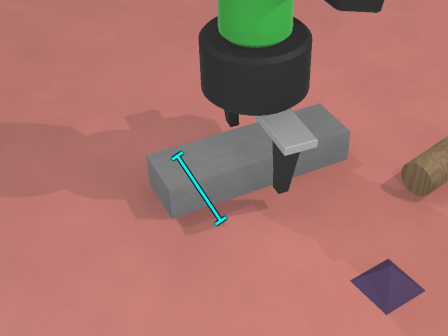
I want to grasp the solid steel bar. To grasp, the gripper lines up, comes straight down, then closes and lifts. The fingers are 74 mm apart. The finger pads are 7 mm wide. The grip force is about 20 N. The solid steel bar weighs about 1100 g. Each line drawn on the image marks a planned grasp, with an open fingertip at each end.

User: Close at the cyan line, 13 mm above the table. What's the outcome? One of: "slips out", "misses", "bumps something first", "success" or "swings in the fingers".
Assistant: swings in the fingers
